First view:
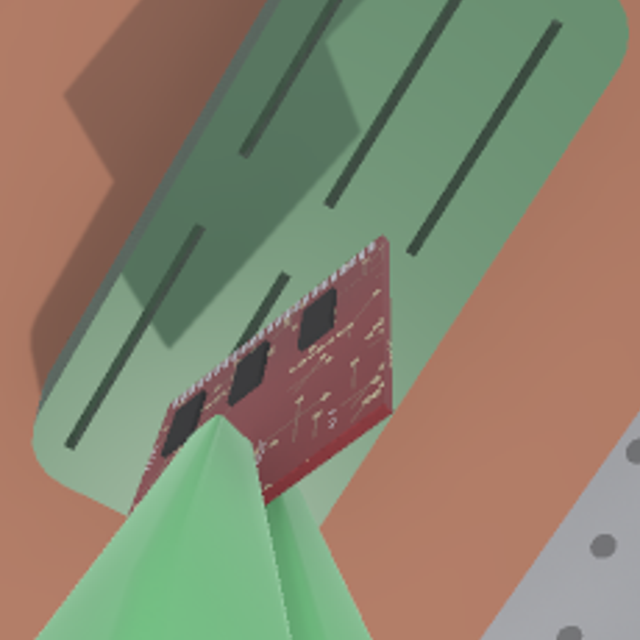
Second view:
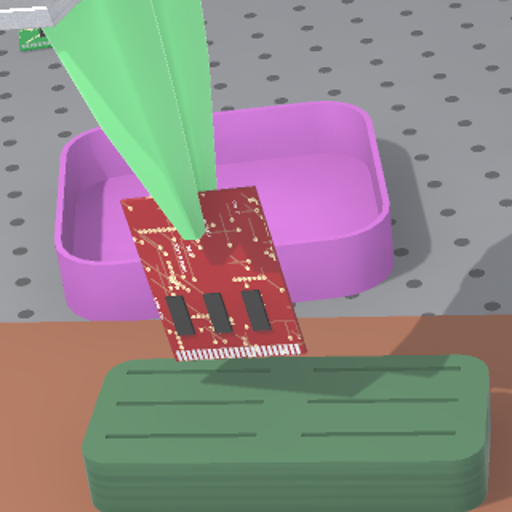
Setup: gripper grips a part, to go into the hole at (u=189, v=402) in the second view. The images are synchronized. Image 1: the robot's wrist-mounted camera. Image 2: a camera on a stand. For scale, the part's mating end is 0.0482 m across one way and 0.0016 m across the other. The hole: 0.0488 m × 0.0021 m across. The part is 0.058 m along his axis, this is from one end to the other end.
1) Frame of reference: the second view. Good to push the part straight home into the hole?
Not yet. Tilt the part's rear end 9.7° to the right and 9.2° toward the viewer, pivoting on its leading end. Turn it 16.4° anticlockwise, as seen from its rear end. Shift the part 18.4 mm to the left and 3.1 mm away from the viewer. Then guide it straight in.
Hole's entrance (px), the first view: (218, 384)
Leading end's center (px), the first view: (275, 325)
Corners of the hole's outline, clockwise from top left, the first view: (281, 270), (291, 276), (157, 492), (147, 487)
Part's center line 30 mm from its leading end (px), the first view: (256, 410)
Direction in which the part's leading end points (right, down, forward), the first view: [0.10, -0.36, 0.93]
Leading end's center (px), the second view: (240, 357)
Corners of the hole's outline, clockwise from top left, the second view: (117, 401), (264, 400), (263, 404), (115, 405)
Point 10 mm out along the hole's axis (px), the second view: (185, 377)
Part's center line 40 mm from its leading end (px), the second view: (203, 245)
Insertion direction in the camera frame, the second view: [0.08, 0.82, 0.57]
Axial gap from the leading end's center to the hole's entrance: 16.9 mm
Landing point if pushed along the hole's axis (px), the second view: (246, 400)
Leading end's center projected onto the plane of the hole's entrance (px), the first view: (264, 297)
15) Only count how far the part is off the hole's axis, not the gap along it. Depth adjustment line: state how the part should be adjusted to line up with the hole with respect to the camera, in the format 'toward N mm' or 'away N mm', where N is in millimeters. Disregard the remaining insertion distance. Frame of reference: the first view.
away 13.9 mm
